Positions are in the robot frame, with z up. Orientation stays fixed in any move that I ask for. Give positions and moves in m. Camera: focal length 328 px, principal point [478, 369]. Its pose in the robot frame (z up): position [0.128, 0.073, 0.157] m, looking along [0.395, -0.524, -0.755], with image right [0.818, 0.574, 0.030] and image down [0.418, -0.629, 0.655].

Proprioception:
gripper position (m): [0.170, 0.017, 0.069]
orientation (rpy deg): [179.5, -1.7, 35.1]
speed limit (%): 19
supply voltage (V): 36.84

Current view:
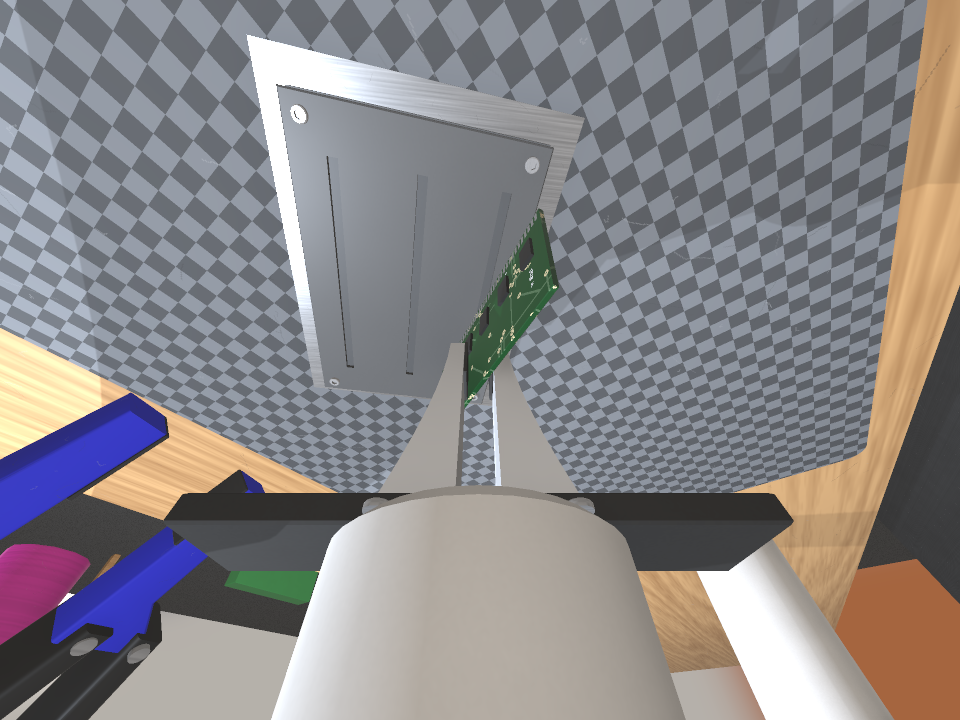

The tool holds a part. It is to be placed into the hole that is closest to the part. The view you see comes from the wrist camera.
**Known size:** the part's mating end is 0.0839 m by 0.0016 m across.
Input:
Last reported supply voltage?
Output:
36.84 V
